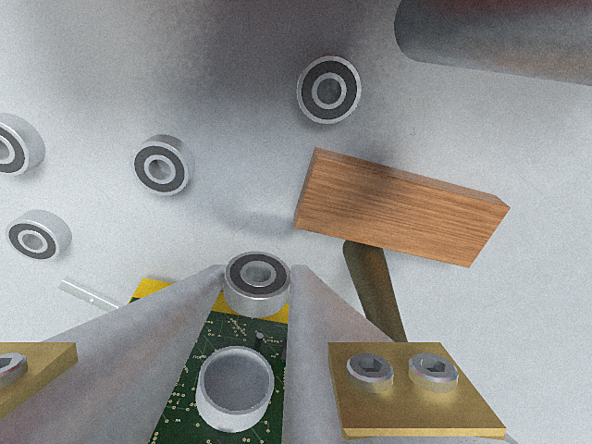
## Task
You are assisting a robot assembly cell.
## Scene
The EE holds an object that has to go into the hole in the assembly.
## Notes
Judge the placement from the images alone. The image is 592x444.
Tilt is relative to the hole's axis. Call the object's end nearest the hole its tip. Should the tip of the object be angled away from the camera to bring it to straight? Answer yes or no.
no
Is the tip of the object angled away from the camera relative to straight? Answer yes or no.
yes
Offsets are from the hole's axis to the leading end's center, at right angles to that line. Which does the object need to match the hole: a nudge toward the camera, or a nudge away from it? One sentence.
It needs a nudge toward the camera.
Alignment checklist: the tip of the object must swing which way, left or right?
left
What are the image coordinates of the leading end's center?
[255, 291]
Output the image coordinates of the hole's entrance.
[237, 377]
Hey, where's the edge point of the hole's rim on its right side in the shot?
[269, 384]
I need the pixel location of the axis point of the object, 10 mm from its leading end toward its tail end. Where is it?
[258, 273]
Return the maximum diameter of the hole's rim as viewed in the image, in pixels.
65 px
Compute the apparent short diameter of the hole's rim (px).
60 px
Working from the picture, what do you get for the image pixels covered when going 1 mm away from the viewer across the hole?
2.4
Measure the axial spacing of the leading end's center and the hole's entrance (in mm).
31 mm
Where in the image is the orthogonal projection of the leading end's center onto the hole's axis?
[251, 323]
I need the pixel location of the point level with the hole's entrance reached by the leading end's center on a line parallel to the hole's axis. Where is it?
[242, 344]
